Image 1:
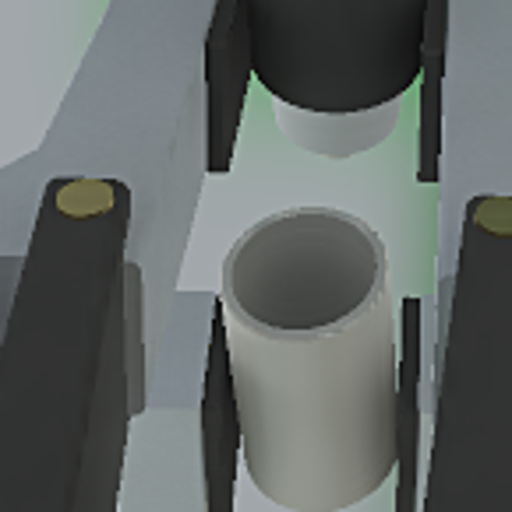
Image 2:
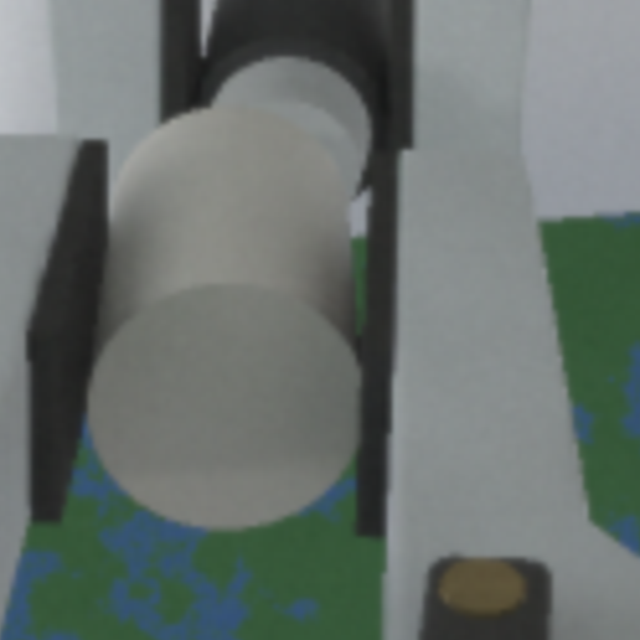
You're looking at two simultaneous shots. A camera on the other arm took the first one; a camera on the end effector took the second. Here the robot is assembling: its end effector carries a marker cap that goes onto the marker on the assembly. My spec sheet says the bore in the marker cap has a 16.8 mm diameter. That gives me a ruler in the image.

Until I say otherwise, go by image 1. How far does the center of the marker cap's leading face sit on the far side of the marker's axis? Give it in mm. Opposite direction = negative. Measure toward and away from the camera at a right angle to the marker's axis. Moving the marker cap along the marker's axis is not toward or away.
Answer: -5.1

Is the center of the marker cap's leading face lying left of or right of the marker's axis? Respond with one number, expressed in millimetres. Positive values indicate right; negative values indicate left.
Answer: -3.8

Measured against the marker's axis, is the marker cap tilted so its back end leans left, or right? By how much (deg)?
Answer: right, 4°

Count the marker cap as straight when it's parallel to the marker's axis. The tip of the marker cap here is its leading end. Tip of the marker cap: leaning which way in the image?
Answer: Left
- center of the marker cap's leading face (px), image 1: (304, 269)
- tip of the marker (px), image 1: (337, 144)
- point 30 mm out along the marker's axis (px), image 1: (336, 325)
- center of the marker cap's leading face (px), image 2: (230, 213)
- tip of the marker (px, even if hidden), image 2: (280, 196)
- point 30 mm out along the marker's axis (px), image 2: (257, 370)
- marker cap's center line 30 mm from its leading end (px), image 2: (227, 407)
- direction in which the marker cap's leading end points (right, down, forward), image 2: [-0.05, -0.29, 0.96]
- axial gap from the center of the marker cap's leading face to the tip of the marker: 14.3 mm
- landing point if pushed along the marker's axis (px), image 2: (242, 139)
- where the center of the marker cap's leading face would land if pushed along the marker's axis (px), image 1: (303, 179)
